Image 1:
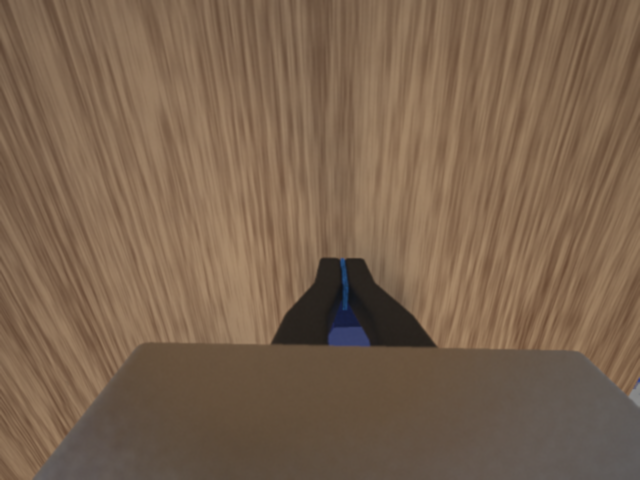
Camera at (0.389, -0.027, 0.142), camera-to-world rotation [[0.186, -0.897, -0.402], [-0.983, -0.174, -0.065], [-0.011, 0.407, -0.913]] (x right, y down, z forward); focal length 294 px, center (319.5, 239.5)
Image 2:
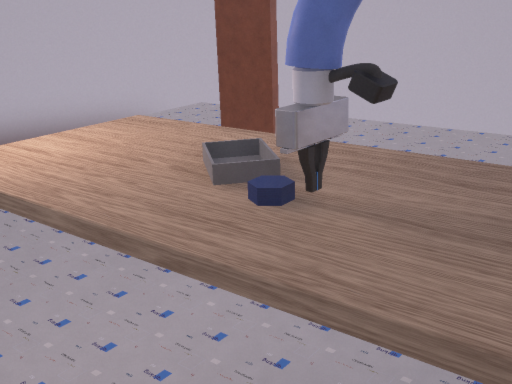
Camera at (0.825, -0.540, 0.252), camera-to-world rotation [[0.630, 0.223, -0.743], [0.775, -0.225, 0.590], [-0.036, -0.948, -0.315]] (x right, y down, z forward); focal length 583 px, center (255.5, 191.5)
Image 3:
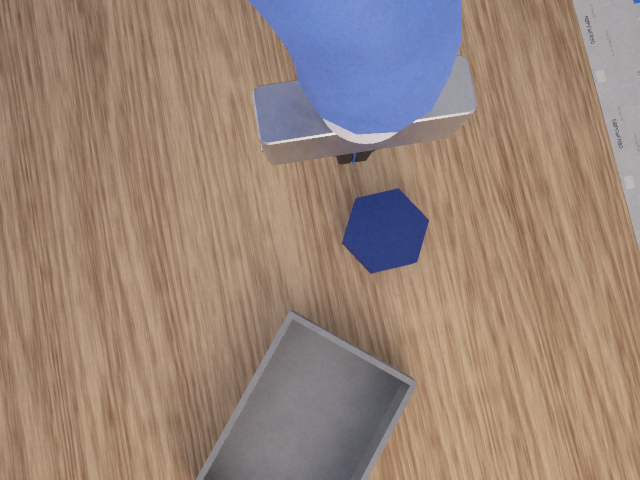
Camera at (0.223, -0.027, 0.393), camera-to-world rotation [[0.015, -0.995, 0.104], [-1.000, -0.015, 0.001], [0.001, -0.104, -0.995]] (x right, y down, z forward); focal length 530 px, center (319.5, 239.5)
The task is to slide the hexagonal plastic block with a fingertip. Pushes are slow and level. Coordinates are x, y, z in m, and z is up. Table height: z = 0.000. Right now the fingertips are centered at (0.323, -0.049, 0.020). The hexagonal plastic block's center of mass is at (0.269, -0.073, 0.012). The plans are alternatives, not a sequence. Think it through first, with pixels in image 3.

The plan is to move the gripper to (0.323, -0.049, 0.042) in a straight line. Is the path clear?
Path of the gripper's tip: (351, 155) to (353, 146)
Height above the table: 0.020 m to 0.042 m
Nothing is in the way.
Answer: Yes

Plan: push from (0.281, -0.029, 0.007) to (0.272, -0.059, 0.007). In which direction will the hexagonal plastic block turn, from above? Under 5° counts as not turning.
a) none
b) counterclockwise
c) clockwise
Center of mass: (384, 232)
Path: (322, 215) to (364, 228)
Looking along the push, its line passes 0.001 m right of the center of mass.
That leaves almost no lever to turn it.
Answer: a

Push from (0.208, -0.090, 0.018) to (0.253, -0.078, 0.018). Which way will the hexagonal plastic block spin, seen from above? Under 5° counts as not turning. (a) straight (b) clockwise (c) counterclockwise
Center of mass: (384, 232)
Path: (408, 317) to (392, 252)
Looking along the push, its line passes 0.001 m right of the center of mass.
That leaves almost no lever to turn it.
Answer: a

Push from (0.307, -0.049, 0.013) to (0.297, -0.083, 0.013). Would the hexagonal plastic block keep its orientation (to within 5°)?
Center of mass: (384, 232)
Path: (351, 179) to (397, 193)
Looking along the push, its line passes 0.030 m left of the center of mass.
Pushing on the left turns it clockwise.
Answer: No

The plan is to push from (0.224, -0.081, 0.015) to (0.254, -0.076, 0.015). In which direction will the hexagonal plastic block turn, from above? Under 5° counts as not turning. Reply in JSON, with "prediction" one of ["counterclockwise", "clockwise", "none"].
Center of mass: (384, 232)
Path: (395, 294) to (388, 252)
The line of the push goes through the center of mass.
That leaves almost no lever to turn it.
Answer: {"prediction": "none"}
